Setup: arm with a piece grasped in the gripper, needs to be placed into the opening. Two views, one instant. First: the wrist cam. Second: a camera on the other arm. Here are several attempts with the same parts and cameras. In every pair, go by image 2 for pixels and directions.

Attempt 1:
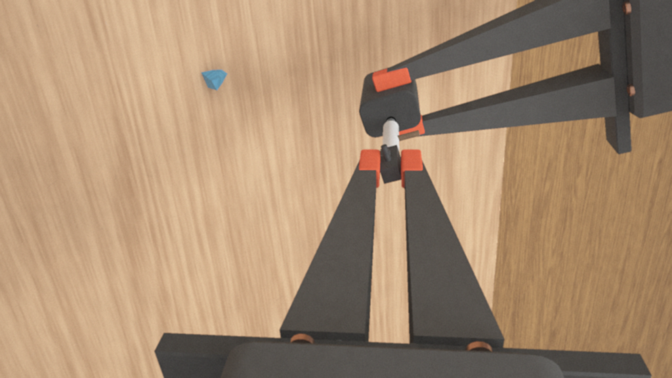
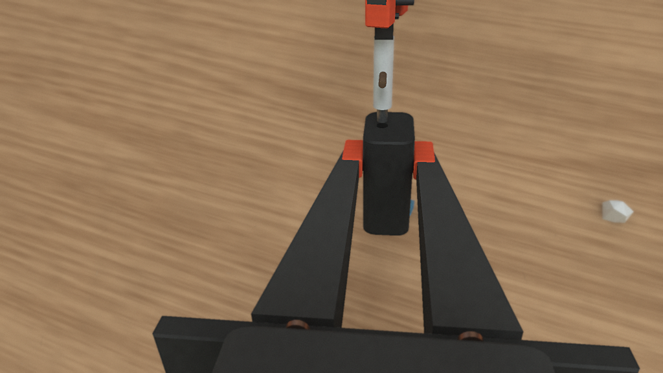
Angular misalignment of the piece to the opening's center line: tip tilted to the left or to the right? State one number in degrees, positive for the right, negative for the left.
0

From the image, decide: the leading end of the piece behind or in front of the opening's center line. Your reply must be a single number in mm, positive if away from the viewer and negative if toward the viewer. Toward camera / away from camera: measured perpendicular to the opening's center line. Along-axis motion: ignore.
0.0

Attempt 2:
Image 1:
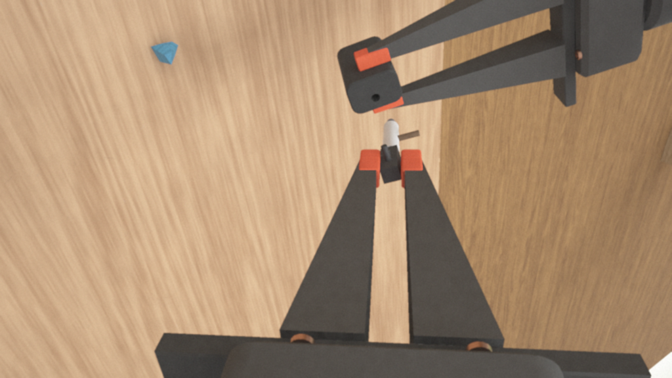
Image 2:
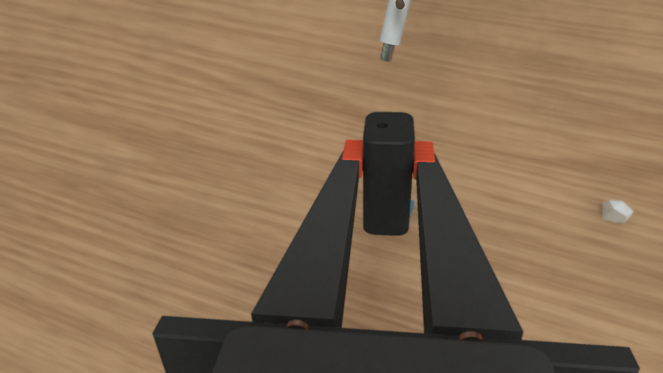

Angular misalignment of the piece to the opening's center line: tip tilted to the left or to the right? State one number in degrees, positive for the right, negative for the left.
-12

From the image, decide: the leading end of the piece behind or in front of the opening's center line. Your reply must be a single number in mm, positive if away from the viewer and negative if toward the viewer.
-2.9

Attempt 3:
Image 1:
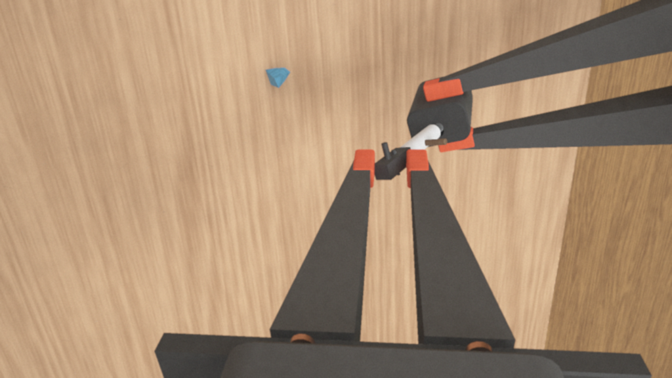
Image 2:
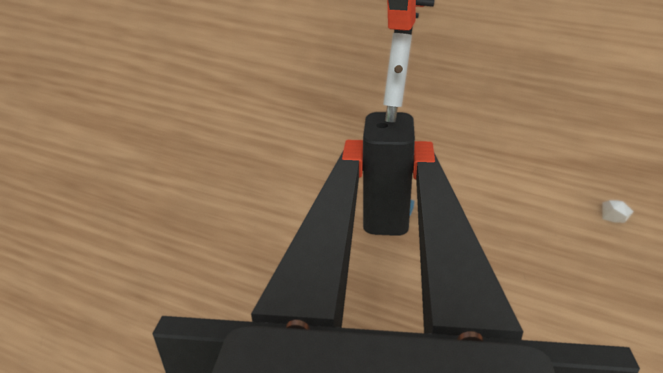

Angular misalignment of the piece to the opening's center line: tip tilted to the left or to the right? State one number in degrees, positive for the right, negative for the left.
-6

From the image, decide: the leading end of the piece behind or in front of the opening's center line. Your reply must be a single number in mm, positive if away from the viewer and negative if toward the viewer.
-1.0

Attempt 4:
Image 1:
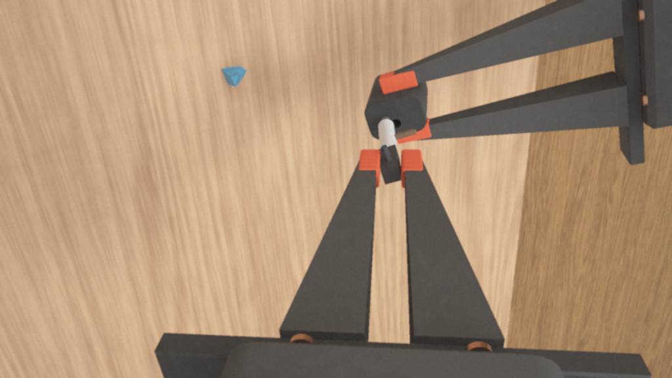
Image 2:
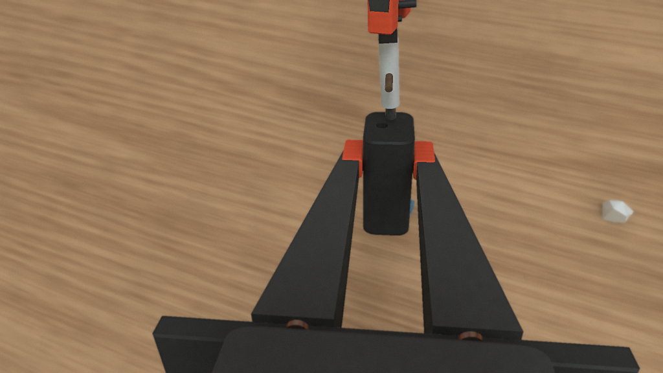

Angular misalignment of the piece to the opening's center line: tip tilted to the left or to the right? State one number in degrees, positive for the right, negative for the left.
3

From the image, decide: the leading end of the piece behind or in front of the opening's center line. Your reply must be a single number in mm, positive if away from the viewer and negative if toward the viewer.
4.0

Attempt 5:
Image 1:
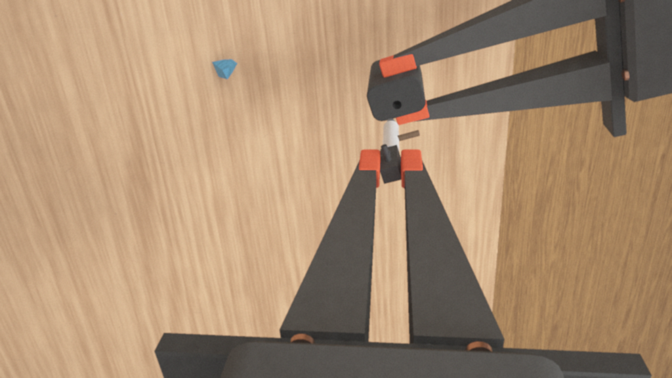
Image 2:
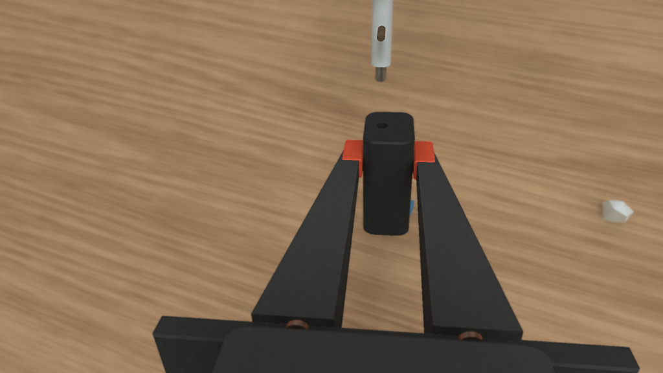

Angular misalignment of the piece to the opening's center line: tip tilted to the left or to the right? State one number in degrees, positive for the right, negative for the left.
0

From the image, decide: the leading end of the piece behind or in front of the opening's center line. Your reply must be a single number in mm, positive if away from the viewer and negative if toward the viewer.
3.1
